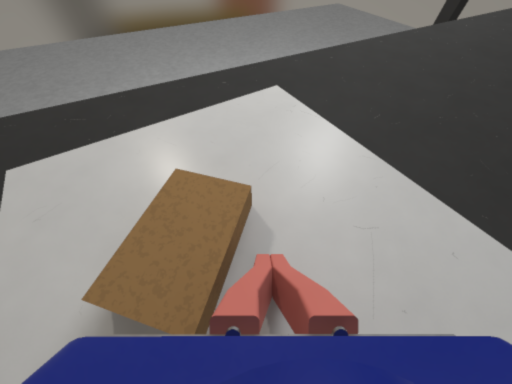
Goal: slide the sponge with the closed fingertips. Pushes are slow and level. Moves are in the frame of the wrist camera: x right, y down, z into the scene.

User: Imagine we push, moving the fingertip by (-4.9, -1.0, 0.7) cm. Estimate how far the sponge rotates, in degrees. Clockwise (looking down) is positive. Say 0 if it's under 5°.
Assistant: 0
